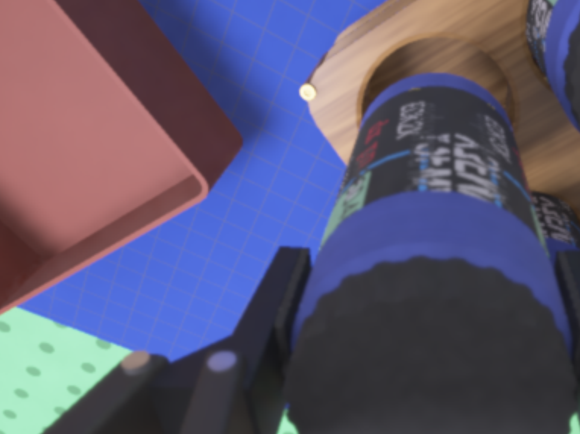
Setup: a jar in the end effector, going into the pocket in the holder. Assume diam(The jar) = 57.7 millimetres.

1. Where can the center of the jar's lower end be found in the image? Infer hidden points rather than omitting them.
(435, 150)
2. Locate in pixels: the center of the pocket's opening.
(437, 118)
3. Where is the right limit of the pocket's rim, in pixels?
(514, 119)
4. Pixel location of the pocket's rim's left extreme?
(360, 118)
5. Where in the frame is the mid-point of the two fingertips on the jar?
(431, 286)
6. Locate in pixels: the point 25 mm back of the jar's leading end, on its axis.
(434, 179)
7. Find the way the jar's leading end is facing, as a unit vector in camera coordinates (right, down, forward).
[0.03, -0.57, 0.82]
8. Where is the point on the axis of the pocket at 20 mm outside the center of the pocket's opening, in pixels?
(437, 138)
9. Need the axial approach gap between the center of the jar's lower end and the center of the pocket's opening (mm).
17.8 mm
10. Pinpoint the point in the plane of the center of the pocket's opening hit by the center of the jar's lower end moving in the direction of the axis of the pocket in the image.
(435, 133)
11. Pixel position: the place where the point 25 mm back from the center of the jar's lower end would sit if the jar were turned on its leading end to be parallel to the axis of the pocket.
(434, 180)
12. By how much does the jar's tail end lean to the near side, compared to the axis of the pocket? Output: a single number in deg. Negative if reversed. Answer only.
0
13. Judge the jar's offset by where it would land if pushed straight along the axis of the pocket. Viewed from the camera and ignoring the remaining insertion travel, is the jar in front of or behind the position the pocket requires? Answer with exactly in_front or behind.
behind
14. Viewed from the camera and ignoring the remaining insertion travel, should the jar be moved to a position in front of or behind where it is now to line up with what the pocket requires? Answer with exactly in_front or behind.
in_front
